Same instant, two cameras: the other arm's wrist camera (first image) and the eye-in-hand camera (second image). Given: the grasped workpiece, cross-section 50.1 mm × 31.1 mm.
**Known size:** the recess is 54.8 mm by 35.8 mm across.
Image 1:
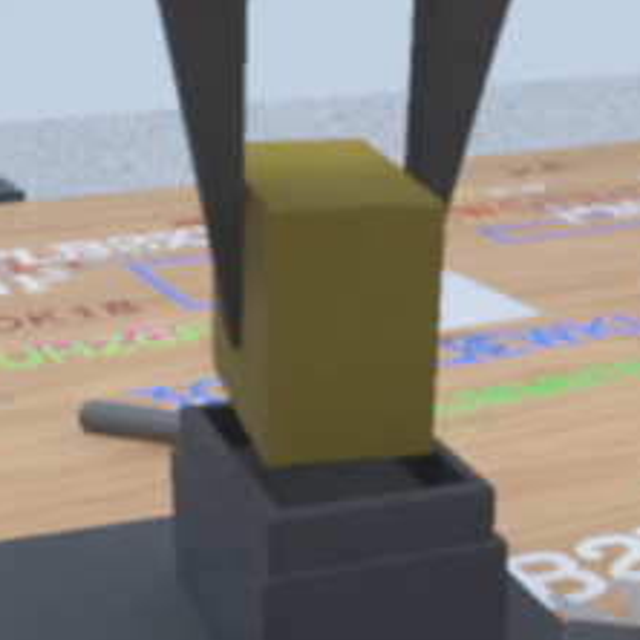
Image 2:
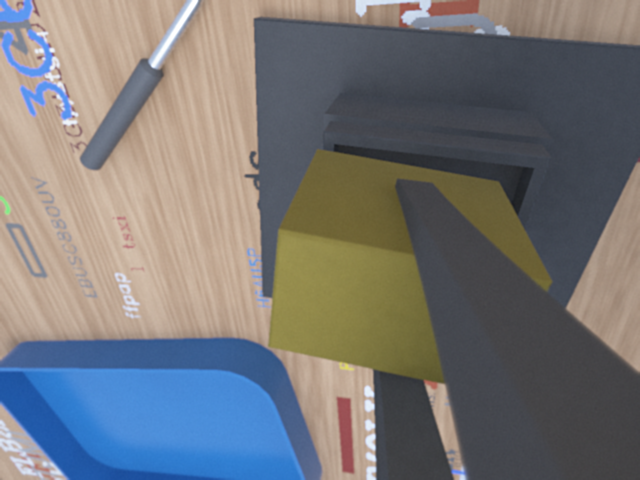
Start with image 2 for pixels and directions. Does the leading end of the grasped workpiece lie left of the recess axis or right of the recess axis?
Left
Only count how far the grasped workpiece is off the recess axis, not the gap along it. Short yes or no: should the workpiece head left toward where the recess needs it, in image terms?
No
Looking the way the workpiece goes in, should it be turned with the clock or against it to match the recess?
Against it
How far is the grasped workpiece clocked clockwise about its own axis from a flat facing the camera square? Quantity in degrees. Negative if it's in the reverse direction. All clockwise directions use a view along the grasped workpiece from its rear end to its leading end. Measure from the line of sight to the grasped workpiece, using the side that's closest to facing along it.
12.5
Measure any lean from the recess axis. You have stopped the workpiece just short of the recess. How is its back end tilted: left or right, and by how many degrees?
Right, 3.2°
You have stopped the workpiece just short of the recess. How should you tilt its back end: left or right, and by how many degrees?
Left, 3.2°
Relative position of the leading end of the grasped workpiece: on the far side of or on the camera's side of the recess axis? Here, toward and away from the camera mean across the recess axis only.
Camera's side
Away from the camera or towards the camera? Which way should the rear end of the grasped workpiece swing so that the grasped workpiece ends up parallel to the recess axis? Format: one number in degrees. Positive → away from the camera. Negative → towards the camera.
0.6
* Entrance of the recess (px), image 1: (326, 442)
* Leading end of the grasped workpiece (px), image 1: (316, 410)
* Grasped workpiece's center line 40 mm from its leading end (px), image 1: (320, 207)
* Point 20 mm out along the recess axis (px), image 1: (325, 342)
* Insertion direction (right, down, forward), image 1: [0.00, 0.93, 0.37]
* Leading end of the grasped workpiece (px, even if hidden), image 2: (394, 213)
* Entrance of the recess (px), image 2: (419, 212)
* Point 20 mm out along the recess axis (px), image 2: (418, 247)
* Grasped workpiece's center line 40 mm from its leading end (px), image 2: (393, 298)
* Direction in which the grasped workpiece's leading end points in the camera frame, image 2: [0.15, -0.51, 0.85]
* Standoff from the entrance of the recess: 4.0 mm
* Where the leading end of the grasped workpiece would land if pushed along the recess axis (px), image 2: (394, 207)
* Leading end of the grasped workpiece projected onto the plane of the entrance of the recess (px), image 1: (316, 429)
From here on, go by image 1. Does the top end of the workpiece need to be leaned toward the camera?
No
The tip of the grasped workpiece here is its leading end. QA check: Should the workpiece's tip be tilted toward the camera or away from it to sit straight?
The tip should be tilted 2.7° toward the camera.
